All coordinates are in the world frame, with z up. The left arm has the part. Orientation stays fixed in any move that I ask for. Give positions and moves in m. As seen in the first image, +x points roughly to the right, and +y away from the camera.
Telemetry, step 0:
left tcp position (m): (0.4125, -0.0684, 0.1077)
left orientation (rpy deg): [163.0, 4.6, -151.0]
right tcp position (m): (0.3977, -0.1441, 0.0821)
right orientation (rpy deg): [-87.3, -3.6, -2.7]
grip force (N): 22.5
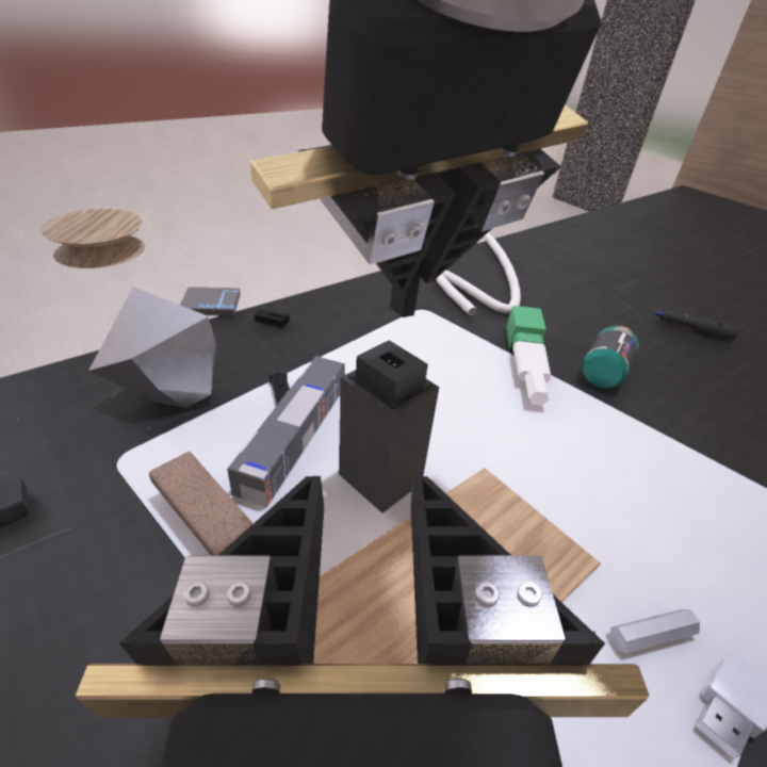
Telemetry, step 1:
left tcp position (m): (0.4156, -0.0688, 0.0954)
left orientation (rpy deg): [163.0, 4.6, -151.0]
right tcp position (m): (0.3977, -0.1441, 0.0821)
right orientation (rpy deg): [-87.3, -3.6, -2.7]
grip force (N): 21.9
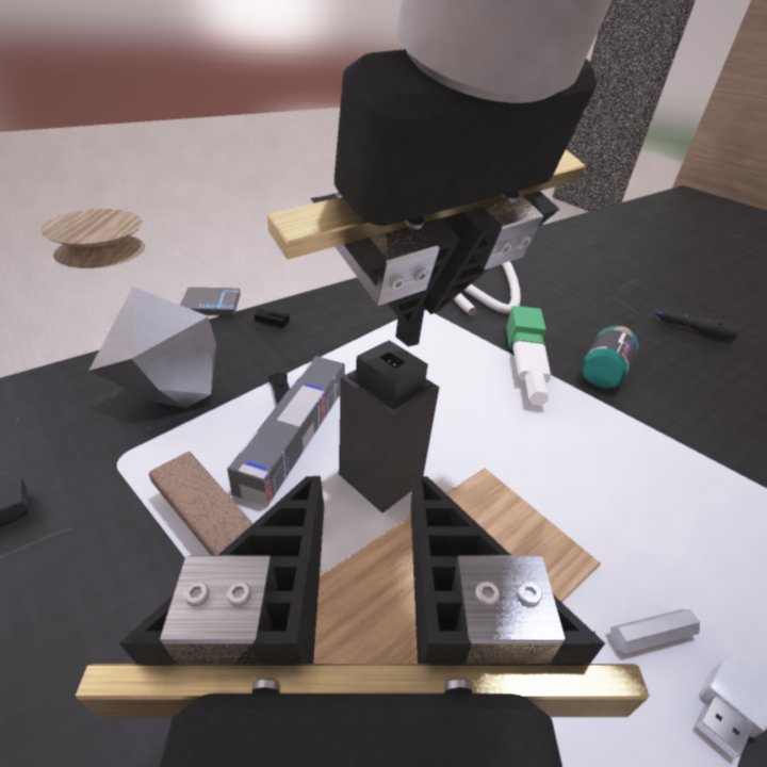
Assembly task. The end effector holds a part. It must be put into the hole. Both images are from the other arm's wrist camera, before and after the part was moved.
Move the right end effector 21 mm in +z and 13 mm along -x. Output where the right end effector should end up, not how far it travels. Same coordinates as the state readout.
(0.3847, -0.1441, 0.1031)
